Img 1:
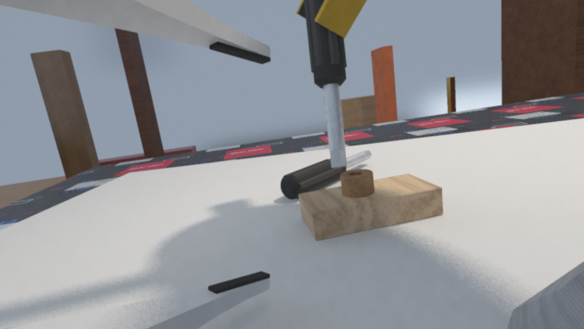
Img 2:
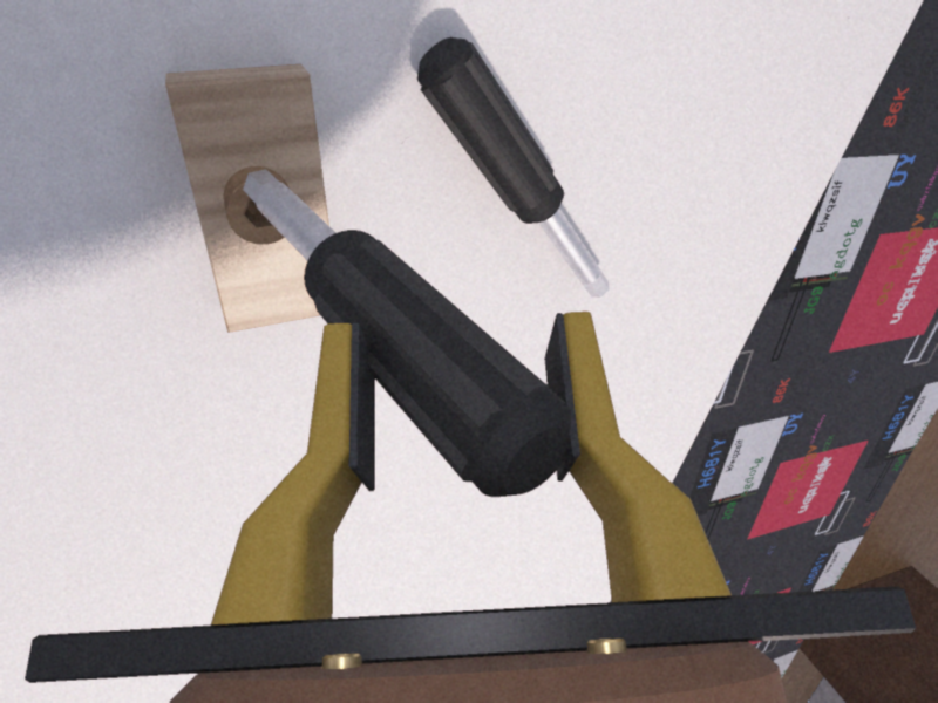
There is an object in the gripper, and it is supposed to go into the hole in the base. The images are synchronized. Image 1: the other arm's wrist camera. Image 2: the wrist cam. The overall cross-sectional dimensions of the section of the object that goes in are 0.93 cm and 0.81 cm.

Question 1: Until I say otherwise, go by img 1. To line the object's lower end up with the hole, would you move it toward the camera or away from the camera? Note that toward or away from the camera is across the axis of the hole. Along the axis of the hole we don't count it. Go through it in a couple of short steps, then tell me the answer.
Img 1: tip at (339,167), hole at (356,173)
Img 2: tip at (259,184), hole at (262,213)
Let g be the gap along the axis, d the offset away from img 1's camera, and s the offset to the right in img 1
s ≈ -9.4 mm
In img 1 it looks 4.0 mm out along the axis: 0.97 g + 0.26 d + 0.01 s = 4.0
In img 2 it looks 1.4 mm across the axis (right is positive): 0.91 d - 0.41 s = 1.4
Solving: g = 4.9 mm, d = -2.7 mm
So: Away

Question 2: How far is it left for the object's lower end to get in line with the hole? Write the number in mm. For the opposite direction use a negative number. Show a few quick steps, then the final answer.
Tip at (339,167), hole at (356,173)
Gap along the axis ≈ 5.0 mm
Pushed straight in, it lands at (340,175)
Its miss has a component of 16.3 px left
Scale that way ≈ 1.72 px/mm
Offset = 16.3 / 1.72 = 9.5 mm
So: -9.5

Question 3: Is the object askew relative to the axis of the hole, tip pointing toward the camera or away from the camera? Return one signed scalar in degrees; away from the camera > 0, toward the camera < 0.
-14
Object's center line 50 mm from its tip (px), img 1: (330,82)
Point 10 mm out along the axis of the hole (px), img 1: (354,156)
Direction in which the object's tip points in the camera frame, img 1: [0.10, 0.99, -0.04]
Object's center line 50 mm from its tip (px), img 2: (342,268)
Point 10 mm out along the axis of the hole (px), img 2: (266,226)
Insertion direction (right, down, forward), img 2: [-0.36, -0.52, 0.77]
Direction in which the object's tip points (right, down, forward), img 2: [-0.57, -0.52, 0.64]
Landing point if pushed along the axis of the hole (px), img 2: (257,178)
